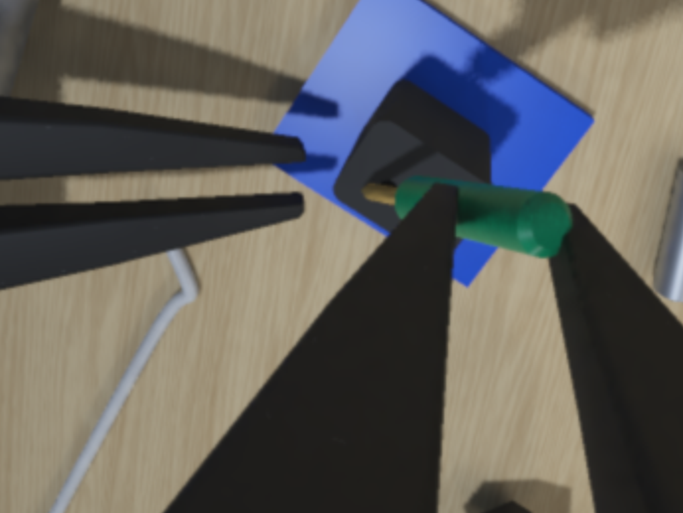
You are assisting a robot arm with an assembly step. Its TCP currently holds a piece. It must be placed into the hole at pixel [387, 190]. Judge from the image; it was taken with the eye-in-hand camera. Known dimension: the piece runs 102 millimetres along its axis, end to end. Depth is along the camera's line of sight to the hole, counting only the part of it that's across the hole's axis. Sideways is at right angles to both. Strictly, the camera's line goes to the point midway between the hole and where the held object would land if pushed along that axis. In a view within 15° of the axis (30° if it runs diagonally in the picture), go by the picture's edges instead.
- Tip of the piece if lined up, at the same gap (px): [386, 192]
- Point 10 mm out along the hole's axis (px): [383, 202]
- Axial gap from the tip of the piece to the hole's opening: 2 mm
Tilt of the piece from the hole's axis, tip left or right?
Left
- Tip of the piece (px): [362, 189]
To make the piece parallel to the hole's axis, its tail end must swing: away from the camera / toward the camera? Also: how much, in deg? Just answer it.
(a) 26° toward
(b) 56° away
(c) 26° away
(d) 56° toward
c
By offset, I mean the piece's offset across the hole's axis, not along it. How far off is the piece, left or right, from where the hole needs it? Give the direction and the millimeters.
7 mm left
